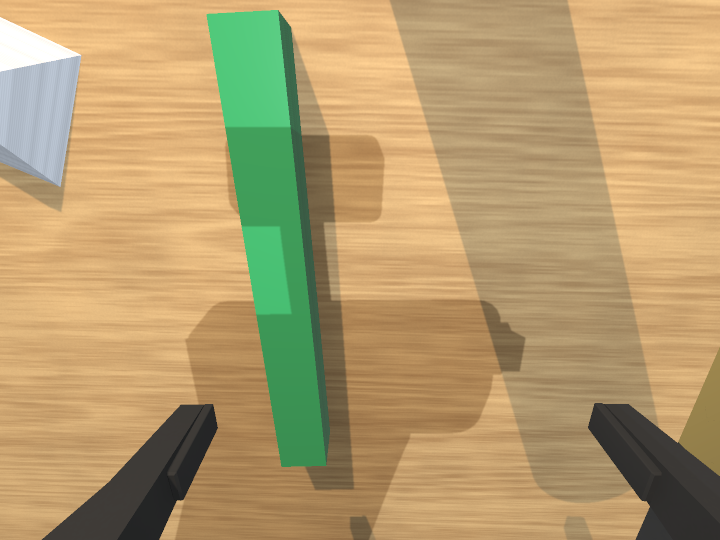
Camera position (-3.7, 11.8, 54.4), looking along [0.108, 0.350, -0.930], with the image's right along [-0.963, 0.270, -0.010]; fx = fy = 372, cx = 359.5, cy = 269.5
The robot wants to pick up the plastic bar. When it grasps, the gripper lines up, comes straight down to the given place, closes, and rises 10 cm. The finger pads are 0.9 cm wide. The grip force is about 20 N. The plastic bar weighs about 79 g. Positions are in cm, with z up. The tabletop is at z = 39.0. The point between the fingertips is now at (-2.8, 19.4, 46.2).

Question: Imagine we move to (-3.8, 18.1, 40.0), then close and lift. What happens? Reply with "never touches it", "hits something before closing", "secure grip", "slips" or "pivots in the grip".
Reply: hits something before closing

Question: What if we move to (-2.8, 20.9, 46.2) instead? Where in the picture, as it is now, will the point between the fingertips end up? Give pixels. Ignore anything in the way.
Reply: (415, 455)

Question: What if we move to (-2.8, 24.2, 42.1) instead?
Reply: (418, 431)
